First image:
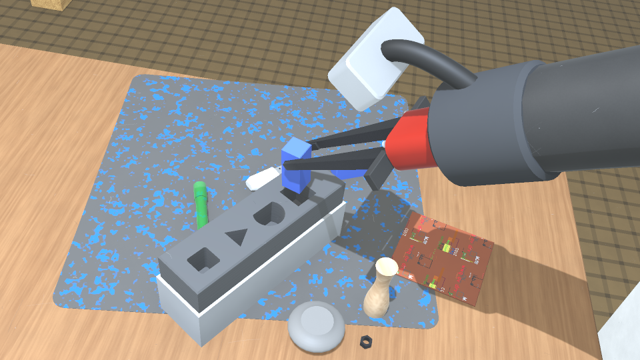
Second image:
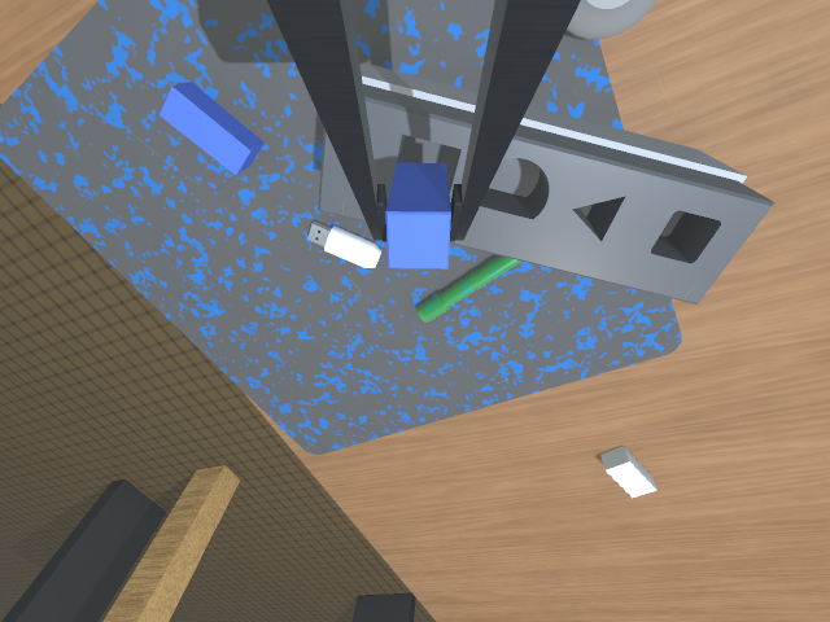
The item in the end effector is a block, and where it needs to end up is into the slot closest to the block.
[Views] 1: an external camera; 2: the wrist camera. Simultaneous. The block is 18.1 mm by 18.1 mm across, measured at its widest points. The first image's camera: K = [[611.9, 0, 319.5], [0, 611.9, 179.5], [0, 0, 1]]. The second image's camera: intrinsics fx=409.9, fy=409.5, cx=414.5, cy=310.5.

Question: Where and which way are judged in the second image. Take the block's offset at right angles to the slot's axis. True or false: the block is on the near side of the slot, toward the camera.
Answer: False
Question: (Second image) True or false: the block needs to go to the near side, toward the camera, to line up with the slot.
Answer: True
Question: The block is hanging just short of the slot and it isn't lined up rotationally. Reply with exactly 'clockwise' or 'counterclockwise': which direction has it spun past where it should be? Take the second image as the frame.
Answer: counterclockwise
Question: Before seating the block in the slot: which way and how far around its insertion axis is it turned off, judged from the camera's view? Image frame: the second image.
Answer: counterclockwise 12.1°
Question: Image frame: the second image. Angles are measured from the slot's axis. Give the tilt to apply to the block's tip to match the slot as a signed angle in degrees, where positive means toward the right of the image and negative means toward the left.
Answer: +4.8°
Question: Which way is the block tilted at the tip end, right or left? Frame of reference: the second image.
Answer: Left
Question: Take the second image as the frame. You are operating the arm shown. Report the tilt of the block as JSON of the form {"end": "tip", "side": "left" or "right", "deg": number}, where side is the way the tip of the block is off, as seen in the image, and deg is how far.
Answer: {"end": "tip", "side": "left", "deg": 4.8}
